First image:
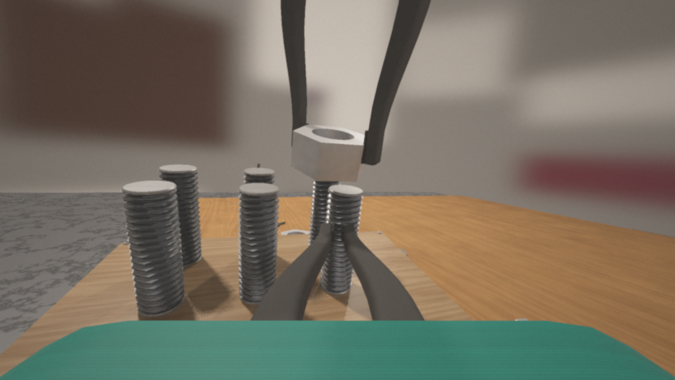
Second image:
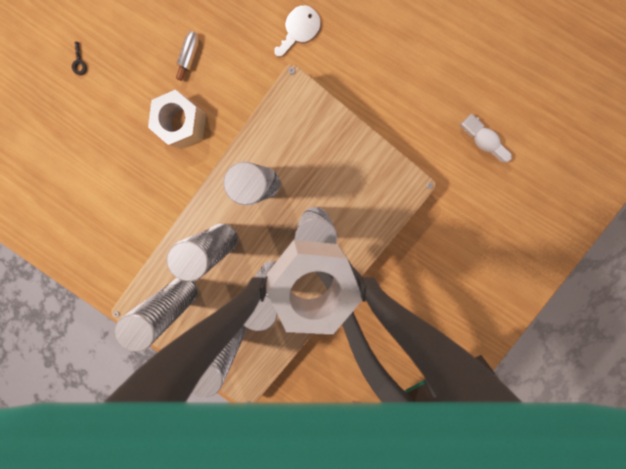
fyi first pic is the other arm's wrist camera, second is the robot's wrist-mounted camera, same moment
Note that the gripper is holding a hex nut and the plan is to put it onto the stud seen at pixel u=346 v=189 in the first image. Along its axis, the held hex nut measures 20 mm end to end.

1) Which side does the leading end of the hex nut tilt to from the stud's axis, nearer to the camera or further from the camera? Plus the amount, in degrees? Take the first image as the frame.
10 degrees further

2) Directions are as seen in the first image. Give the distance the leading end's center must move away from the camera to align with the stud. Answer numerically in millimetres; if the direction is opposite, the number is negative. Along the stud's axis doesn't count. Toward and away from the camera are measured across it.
12.7

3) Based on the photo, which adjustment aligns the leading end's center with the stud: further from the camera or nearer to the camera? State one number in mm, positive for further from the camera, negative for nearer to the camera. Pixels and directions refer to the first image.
12.7

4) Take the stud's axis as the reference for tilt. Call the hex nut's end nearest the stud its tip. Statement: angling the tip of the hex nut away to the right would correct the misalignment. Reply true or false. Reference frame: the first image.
true
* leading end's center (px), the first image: (328, 167)
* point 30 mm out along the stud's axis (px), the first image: (351, 143)
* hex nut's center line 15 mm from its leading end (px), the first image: (331, 143)
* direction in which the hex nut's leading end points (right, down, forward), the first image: [-0.14, 0.89, 0.43]
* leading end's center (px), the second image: (310, 277)
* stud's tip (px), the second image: (316, 238)
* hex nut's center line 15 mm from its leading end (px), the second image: (314, 290)
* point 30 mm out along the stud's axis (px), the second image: (316, 250)
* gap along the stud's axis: 15.2 mm
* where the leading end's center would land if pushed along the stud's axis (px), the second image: (310, 269)
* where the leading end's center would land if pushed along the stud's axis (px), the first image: (326, 192)
